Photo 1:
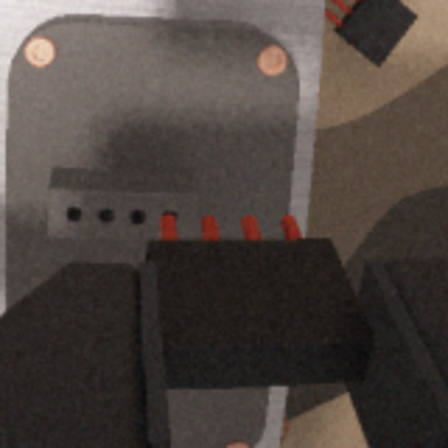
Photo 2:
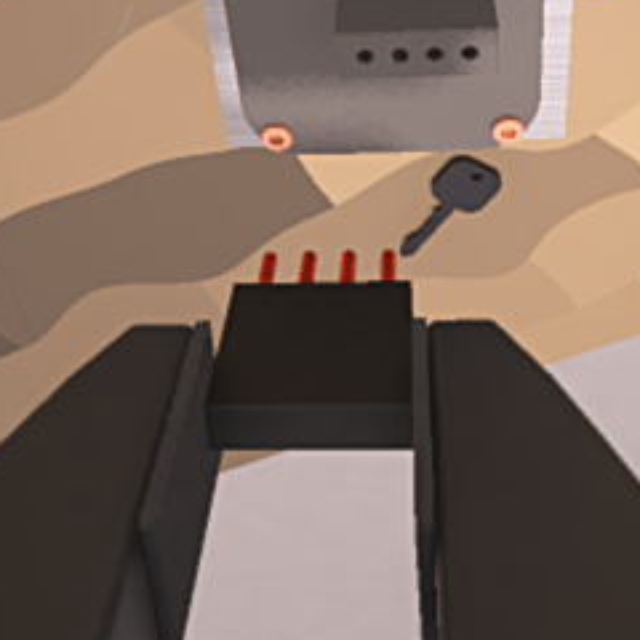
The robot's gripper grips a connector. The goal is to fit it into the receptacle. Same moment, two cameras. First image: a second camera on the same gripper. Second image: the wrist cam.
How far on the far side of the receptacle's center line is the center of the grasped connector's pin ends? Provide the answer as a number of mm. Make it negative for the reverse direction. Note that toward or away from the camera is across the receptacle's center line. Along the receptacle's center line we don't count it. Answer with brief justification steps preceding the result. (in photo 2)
Photo 2: tip at [329, 256], receptacle at [417, 56]
Photo 1: tip at [228, 222], receptacle at [122, 217]
Let g be the gap along the axis, d the offset away from photo 2's camera, and s the offset to the right in photo 2
s ≈ -11.5 mm
In photo 2 it looks 25.1 mm out along the axis: 0.61 g + 0.79 d + 0.05 s = 25.1
In photo 1 it looks 1.4 mm out along the axis: 0.37 g - 0.92 d - 0.15 s = 1.4
Solving: g = 27.4 mm, d = 11.4 mm
Answer: 11.4
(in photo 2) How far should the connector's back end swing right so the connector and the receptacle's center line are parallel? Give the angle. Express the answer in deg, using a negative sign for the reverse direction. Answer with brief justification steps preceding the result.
Tip at [329, 256]
20 mm back along its center line: [316, 375]
If it were straight, that would be at [319, 400]
The difference has a component of 2.9 px left
At about 9.13 px/mm, that's 2.9 / 9.13 = 0.3 mm
Its back end leans asin(0.3 / 20) = 1° that way, so its tip points right
Answer: 1
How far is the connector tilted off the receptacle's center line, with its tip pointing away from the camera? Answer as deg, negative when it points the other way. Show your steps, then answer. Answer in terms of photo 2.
If it were straight, the connector would be seen about 49° from end-on
It's seen about 38° from end-on
Its back end leans 49 - 38 = 11° closer to the camera, so its tip points farther from the camera
Answer: 11
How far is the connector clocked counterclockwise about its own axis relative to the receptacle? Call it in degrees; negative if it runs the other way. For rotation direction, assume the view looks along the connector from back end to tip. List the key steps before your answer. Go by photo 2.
Across its tip, its midline runs from [263, 257] to [395, 255]
Matched to the receptacle, that would run from [263, 257] to [395, 255]
So it's rolled about 0°
Answer: 0
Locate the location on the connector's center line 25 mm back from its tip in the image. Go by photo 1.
[260, 353]
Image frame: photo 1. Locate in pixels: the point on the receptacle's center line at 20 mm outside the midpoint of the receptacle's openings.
[125, 270]
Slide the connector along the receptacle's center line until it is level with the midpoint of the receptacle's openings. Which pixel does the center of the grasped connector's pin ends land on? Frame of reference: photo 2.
[338, 114]
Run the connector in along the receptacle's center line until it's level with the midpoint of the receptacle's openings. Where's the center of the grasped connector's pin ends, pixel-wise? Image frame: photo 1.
[203, 157]
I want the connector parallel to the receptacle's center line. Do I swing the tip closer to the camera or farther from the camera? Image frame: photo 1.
farther
